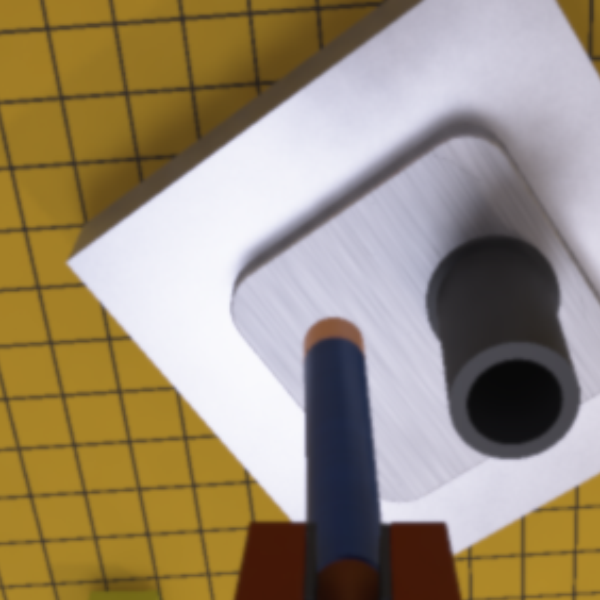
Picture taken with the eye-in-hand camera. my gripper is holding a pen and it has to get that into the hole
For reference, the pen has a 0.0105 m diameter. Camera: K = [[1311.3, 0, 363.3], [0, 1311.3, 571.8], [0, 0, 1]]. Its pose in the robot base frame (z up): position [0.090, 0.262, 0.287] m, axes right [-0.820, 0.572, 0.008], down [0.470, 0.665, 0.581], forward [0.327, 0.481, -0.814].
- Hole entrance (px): [514, 402]
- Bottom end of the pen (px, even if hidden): [333, 342]
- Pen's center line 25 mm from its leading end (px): [337, 412]
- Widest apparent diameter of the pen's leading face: 49 px
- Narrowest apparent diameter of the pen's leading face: 45 px
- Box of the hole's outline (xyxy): [466, 358, 562, 445]
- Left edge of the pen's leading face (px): [309, 345]
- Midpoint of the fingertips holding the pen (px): [348, 586]
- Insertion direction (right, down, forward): [-0.01, -0.58, 0.81]
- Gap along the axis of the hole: 6.0 mm
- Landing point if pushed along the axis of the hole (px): [333, 327]
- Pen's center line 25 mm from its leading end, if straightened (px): [331, 412]
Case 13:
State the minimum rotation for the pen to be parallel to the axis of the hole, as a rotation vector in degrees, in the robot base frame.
[1, 2, 0]
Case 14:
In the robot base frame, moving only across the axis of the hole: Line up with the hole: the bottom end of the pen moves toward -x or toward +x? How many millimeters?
-x, 18.3 mm
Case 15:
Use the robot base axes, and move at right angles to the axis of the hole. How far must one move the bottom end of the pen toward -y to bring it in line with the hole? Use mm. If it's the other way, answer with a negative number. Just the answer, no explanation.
-31.0
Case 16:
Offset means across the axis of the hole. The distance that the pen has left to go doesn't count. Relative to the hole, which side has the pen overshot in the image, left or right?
Left
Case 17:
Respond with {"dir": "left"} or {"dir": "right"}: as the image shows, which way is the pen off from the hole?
{"dir": "left"}
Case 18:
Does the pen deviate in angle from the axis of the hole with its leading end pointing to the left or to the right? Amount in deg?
Left, 2 degrees
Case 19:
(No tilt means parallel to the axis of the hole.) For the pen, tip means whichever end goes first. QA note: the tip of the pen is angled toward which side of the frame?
Left
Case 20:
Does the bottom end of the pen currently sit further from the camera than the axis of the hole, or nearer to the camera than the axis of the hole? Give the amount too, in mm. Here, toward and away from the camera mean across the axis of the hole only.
Nearer, 18.8 mm
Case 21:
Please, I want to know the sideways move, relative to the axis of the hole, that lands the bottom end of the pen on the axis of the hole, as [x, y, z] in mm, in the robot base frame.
[-18.3, 31.0, 0.0]
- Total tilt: 2 degrees
